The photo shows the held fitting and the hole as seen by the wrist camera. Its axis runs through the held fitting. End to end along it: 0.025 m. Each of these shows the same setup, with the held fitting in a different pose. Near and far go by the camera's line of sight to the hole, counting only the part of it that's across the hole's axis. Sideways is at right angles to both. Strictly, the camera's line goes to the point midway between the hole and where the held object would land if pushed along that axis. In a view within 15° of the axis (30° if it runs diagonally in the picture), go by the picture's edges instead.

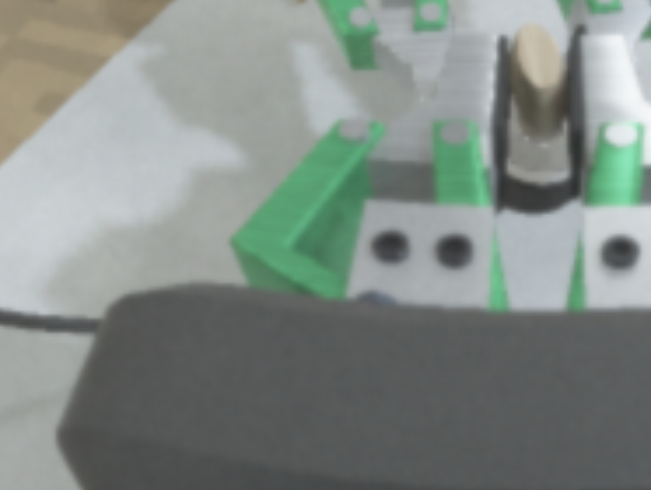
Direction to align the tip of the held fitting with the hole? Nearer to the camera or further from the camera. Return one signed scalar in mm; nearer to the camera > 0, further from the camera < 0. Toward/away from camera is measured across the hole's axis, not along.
-0.8

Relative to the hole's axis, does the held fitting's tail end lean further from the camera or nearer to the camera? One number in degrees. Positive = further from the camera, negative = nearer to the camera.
0

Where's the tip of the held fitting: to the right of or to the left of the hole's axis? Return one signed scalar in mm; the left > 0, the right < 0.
1.2

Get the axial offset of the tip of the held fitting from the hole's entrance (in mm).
2.4

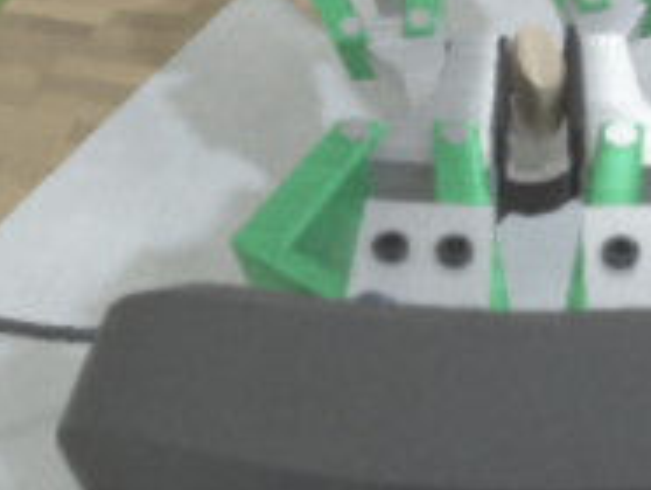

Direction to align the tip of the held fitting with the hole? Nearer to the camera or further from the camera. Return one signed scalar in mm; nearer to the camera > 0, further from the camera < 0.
-0.9

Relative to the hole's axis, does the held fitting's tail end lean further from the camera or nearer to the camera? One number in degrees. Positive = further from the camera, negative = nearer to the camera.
0

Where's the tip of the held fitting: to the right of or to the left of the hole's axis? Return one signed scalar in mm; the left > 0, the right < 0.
-1.7

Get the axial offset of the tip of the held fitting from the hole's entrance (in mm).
2.5

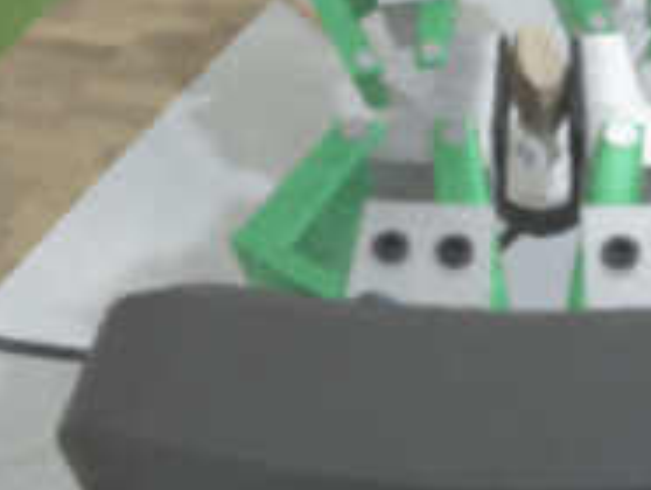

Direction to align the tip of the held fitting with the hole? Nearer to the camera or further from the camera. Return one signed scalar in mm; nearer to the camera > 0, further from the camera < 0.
1.7

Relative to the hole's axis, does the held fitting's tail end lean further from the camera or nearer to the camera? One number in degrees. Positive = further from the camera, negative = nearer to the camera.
1

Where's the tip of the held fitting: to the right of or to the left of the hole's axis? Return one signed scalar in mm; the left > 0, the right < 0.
-0.3

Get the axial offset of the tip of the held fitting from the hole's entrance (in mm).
11.5

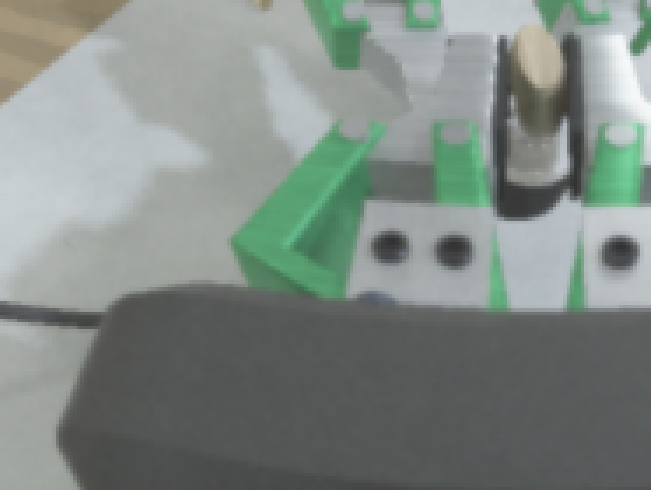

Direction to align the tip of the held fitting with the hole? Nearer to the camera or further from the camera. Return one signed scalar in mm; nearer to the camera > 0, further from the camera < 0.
-0.3

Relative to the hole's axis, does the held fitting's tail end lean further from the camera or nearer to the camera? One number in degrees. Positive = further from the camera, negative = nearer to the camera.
-6

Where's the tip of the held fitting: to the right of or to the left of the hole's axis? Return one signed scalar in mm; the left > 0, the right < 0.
-0.2

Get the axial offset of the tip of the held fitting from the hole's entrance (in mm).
2.7

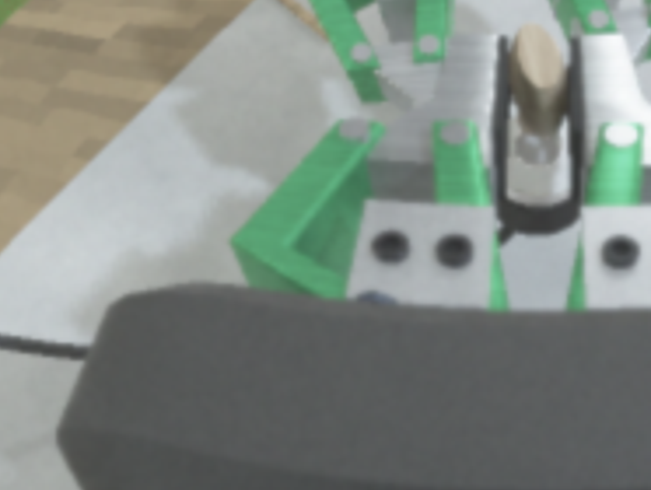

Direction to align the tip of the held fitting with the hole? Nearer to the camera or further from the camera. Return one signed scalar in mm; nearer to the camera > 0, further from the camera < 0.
2.0

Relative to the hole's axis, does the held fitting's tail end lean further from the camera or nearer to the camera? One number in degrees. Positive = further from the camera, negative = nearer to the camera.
0

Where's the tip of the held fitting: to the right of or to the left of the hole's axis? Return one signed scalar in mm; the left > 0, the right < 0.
0.1

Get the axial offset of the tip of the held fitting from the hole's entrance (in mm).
8.7
